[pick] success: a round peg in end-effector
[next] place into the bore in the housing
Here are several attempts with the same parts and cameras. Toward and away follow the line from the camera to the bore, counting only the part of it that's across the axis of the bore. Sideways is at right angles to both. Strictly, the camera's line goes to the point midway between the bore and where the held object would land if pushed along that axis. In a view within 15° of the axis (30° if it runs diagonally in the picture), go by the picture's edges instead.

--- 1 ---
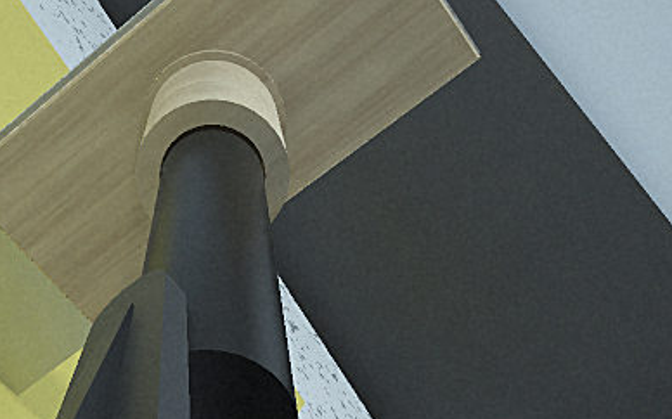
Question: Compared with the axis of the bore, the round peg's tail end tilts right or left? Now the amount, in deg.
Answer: 0.0°
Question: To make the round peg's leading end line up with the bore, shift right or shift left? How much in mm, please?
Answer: 0 mm
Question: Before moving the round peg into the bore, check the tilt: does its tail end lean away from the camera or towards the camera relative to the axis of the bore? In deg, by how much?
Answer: 0.0°
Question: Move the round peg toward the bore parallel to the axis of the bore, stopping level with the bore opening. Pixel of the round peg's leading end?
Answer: (212, 176)
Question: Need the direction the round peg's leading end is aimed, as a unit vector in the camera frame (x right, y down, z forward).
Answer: [0.01, -0.42, 0.91]

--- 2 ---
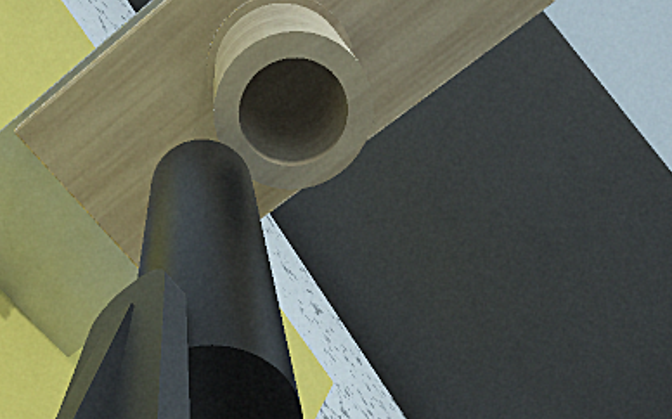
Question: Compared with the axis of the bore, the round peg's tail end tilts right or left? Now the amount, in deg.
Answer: 1.8° right
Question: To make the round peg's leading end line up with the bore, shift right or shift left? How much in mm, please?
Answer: 20 mm right
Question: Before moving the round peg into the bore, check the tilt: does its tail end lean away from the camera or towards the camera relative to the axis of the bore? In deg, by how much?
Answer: 1.3° towards
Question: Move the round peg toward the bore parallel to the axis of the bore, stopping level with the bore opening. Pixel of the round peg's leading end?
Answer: (202, 185)
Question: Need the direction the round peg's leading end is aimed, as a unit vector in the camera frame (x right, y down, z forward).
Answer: [-0.02, -0.40, 0.92]

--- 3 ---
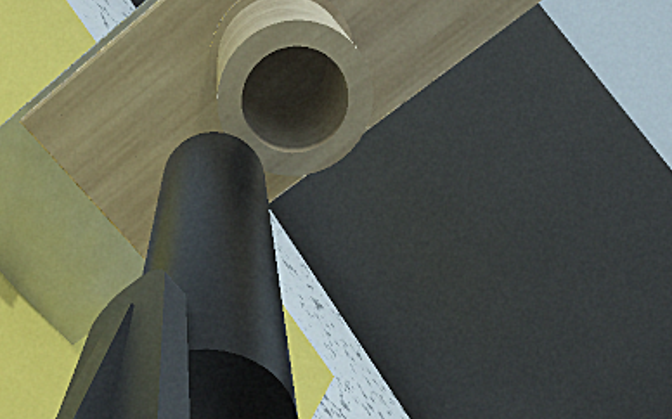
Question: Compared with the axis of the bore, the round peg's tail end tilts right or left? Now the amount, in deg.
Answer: 0.2° left
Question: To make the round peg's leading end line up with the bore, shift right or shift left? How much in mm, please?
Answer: 18 mm right
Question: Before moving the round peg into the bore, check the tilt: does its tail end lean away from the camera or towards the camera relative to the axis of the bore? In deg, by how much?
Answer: 0.3° towards
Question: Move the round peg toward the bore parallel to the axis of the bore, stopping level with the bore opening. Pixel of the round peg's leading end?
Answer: (214, 170)
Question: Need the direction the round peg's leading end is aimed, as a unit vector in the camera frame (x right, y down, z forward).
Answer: [0.01, -0.42, 0.91]

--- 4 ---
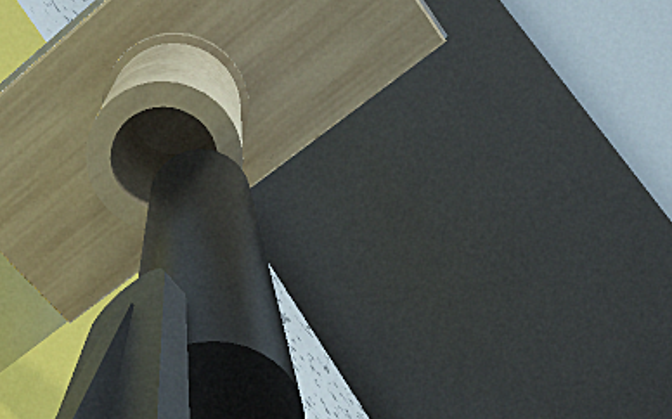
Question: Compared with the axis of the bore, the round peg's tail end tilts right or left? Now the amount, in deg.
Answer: 1.9° right
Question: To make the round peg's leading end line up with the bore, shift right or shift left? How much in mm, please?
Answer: 8 mm left
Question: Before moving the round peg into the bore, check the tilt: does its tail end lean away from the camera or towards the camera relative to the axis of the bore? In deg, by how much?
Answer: 3.7° towards
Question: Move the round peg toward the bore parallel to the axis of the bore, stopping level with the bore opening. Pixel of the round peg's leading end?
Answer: (200, 197)
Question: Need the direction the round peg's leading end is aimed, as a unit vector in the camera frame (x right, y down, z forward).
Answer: [-0.03, -0.38, 0.93]

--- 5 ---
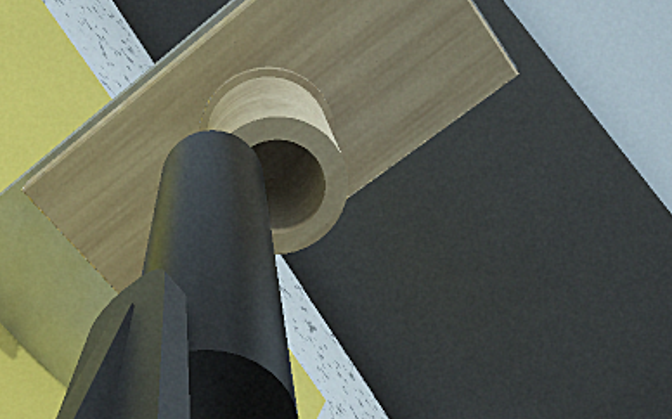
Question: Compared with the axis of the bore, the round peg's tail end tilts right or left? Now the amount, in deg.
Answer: 0.0°
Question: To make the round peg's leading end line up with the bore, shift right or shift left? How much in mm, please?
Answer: 13 mm right
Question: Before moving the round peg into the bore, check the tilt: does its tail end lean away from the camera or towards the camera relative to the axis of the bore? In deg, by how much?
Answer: 0.0°
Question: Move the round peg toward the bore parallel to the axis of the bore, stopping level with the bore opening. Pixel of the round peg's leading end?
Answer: (212, 159)
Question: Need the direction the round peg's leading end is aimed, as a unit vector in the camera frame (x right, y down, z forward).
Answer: [0.01, -0.42, 0.91]

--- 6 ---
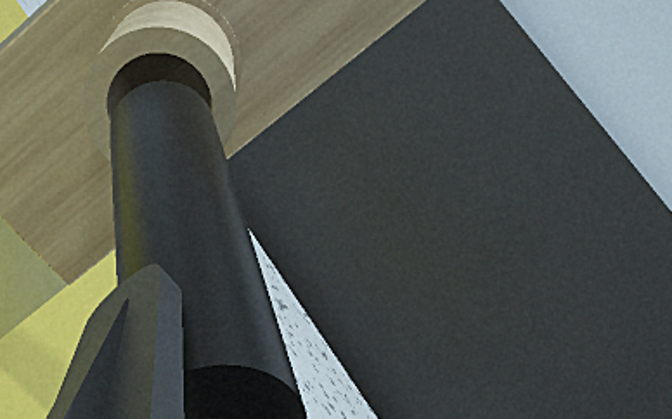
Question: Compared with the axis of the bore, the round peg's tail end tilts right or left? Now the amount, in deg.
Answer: 6.9° right
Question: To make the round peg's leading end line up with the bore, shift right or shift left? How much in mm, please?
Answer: 1 mm left
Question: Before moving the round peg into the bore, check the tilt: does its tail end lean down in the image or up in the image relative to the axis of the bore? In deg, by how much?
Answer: 7.3° down
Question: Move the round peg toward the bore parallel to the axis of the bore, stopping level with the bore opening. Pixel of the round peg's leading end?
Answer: (165, 119)
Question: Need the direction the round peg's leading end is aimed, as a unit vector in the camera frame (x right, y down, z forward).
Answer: [-0.12, -0.53, 0.84]

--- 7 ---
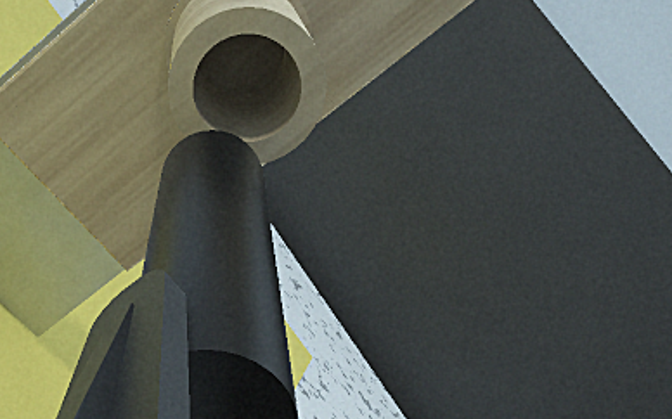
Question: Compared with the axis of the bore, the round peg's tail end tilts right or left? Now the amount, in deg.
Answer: 1.0° left
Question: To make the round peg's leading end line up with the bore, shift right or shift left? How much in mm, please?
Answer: 9 mm right
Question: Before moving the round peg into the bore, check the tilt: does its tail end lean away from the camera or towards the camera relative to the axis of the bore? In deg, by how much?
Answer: 1.5° towards
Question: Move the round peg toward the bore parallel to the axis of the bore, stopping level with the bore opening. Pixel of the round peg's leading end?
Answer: (211, 171)
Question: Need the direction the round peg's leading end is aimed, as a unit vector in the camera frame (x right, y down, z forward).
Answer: [0.01, -0.42, 0.91]

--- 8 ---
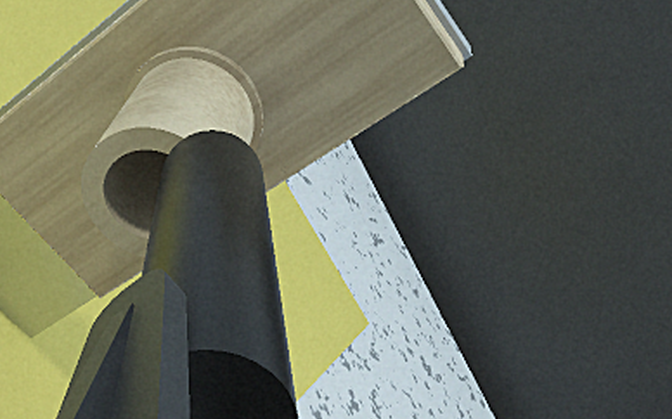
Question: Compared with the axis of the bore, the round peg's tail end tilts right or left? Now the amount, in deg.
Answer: 5.7° right
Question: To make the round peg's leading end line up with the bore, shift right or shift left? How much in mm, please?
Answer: 10 mm left
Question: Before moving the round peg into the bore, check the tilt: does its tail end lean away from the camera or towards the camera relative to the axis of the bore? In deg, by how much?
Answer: 12.7° towards
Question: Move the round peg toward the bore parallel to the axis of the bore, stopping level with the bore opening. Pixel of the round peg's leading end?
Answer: (217, 168)
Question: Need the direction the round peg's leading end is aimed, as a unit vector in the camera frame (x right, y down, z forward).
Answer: [0.01, -0.42, 0.91]
